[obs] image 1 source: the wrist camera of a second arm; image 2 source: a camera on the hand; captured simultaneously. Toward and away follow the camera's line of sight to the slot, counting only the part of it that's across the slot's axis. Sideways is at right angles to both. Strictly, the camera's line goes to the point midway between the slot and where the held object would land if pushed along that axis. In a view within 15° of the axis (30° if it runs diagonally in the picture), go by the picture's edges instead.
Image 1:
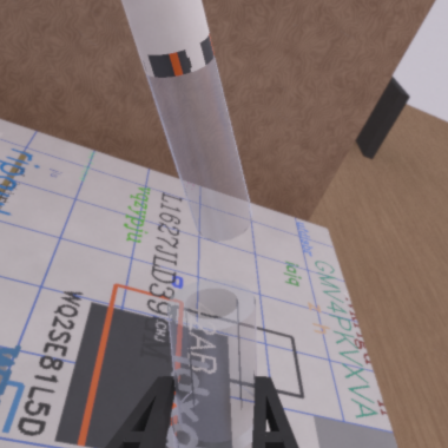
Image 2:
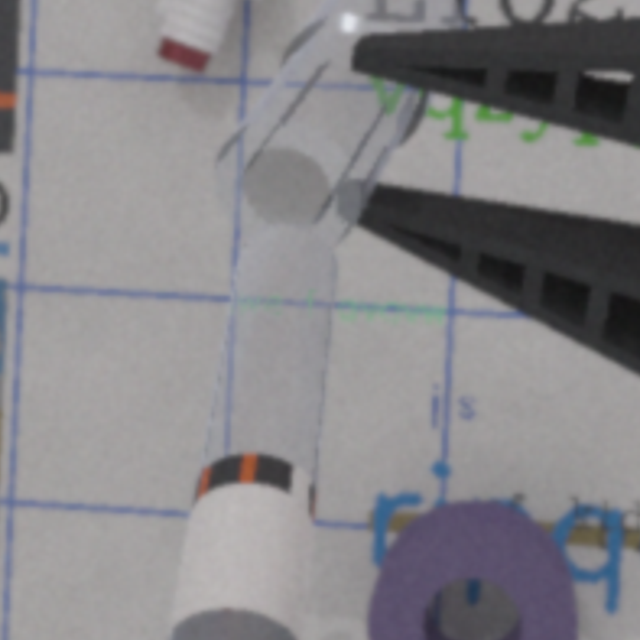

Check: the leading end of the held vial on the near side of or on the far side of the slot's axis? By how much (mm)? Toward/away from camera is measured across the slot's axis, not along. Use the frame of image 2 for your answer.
Near side, 7 mm
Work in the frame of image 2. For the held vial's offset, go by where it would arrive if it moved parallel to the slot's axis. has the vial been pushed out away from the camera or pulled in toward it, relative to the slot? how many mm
pulled in toward the camera, 7 mm
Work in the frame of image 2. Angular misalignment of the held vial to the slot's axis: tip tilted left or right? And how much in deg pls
Left, 15°
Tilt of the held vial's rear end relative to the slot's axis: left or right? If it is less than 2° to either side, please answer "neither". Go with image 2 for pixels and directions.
Right
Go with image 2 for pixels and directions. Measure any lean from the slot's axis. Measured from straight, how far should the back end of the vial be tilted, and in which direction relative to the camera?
4°, toward the camera
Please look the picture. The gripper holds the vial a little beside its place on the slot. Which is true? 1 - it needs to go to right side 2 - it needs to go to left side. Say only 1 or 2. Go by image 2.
2
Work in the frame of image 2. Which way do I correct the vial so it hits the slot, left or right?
left
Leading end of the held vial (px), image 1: [225, 223]
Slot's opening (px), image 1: [211, 302]
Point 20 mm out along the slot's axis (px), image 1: [206, 218]
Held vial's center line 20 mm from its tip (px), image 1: [199, 131]
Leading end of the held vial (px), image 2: [288, 259]
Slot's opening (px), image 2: [286, 189]
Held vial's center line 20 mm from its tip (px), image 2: [269, 395]
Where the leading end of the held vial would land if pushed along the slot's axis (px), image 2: [342, 169]
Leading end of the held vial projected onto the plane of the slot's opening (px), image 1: [229, 322]
